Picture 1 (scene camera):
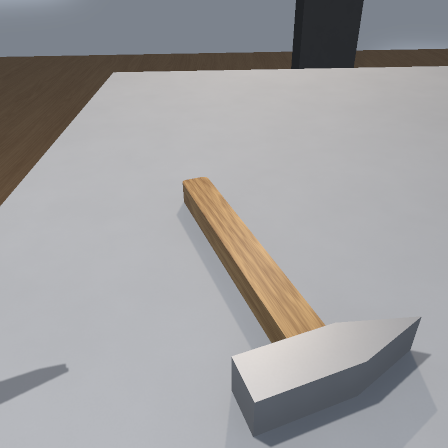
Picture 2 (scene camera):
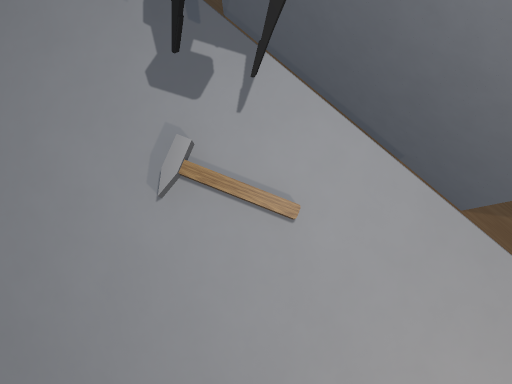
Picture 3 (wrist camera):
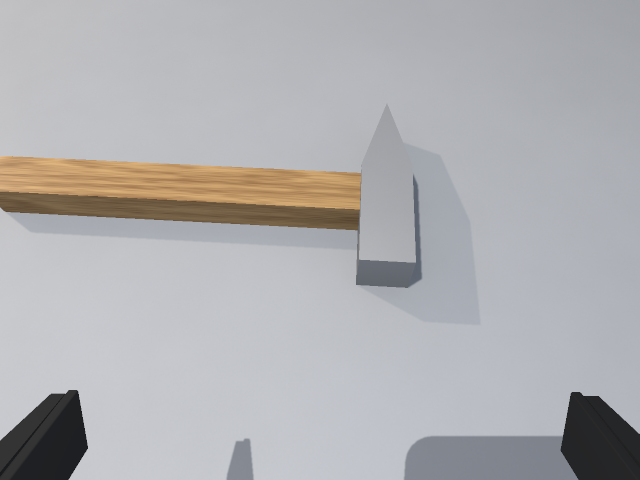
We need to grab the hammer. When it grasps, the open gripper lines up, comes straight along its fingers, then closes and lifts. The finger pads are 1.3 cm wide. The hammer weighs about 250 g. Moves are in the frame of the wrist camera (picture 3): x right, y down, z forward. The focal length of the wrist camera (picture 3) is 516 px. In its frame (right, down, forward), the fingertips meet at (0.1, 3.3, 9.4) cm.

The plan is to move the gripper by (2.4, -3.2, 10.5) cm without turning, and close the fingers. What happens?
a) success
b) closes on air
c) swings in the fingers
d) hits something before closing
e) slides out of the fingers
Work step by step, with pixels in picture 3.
Open fingertips: (270, 242) and (497, 242)
Their height above the table: 1.8 cm
Way in: clear.
The fingers overlap it by 1.0 cm from their tips.
Width at the pads: 2.1 cm
Once gripped, the pads press on it head-on.
Weight: about 250 g
Center of mass: (360, 203)
The pads can hold that.
Answer: a

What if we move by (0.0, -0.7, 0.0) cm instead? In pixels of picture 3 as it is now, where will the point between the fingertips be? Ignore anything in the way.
(323, 382)

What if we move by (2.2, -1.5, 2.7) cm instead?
(417, 316)

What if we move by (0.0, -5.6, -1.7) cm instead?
(324, 84)

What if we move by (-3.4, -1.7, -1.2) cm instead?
(109, 339)

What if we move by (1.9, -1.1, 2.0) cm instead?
(409, 340)

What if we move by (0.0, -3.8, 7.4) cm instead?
(321, 223)
